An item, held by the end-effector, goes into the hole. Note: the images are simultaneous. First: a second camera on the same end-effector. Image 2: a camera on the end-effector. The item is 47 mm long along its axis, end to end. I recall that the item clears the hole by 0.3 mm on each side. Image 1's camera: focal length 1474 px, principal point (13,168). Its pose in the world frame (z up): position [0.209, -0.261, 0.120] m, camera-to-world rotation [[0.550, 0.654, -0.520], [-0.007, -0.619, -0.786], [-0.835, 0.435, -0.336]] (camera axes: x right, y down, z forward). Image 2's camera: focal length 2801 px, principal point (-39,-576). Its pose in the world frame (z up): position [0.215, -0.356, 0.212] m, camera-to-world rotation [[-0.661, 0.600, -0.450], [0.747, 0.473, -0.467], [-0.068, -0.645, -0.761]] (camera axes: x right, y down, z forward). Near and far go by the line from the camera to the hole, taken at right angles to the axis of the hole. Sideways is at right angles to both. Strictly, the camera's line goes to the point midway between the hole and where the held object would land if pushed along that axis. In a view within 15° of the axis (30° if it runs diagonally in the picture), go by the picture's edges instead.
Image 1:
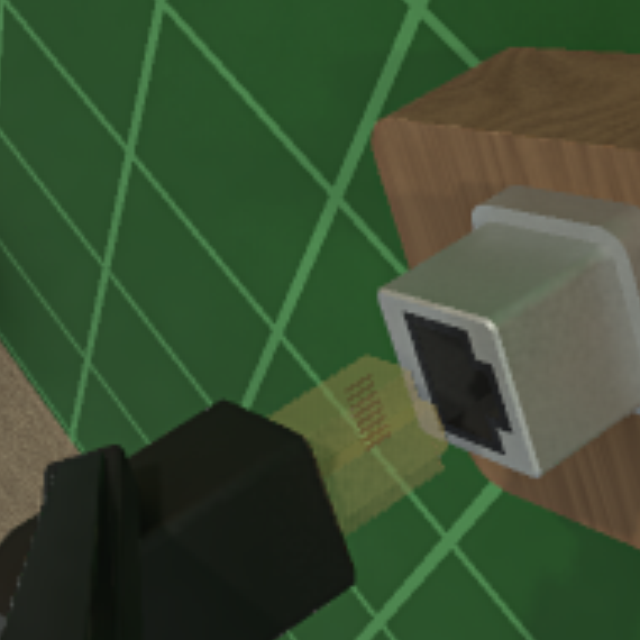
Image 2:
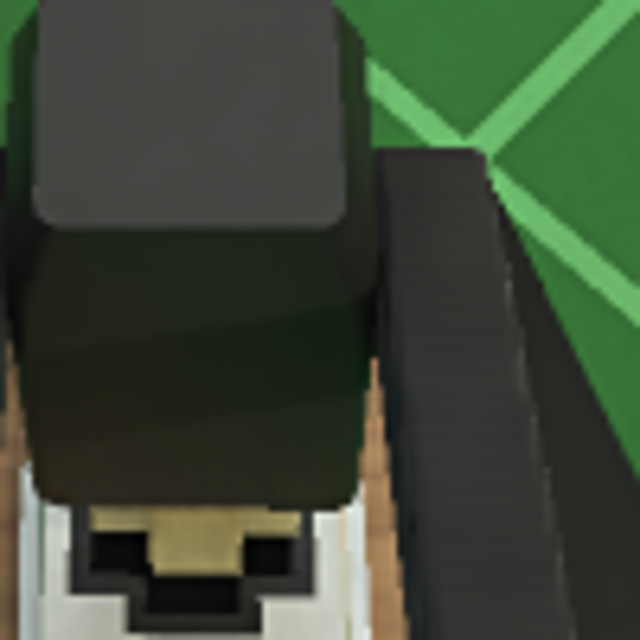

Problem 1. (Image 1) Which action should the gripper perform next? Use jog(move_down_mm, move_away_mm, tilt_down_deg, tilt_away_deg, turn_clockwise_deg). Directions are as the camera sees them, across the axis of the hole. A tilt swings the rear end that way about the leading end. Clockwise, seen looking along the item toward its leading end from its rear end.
jog(0.2, 0.1, 0, 0, 0)
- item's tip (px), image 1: (406,410)
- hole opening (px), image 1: (453,382)
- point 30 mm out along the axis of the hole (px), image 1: (220,535)
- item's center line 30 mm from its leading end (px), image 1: (166,568)
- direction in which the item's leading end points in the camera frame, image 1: [0.83, -0.44, 0.33]
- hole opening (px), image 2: (191,514)
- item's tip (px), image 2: (195,475)
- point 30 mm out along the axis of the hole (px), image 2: (188,310)
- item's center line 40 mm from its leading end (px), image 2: (188,169)
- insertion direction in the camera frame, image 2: [0.07, 0.65, 0.76]
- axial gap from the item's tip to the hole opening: 6.3 mm
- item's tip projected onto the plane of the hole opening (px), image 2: (195,513)
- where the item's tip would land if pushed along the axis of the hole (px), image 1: (452,379)
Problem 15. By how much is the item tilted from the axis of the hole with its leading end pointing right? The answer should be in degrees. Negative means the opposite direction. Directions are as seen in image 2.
0.2
